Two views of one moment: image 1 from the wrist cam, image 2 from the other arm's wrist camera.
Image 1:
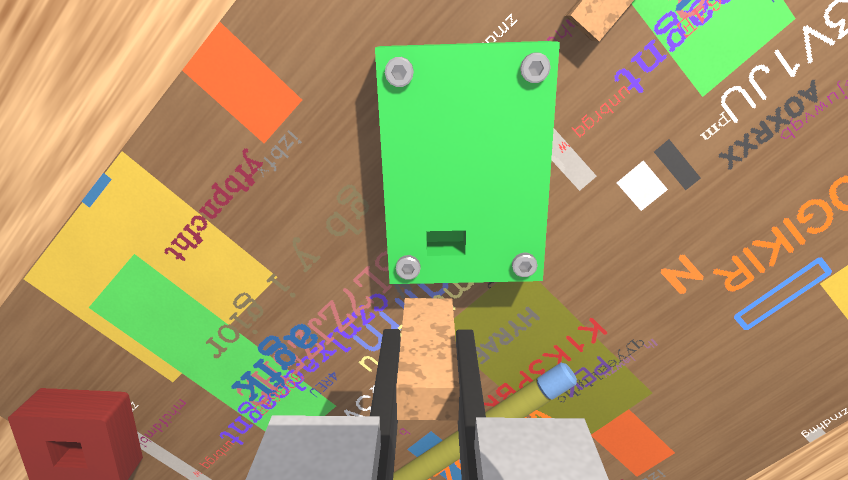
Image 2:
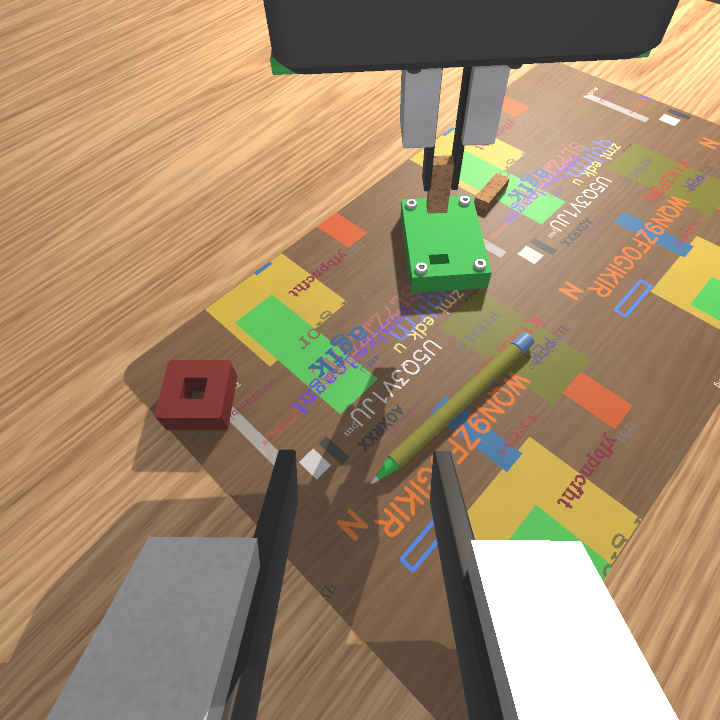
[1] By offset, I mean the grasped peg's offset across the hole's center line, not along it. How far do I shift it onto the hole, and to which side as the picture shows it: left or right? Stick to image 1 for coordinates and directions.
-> 5 mm to the right

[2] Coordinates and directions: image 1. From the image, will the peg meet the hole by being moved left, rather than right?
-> No
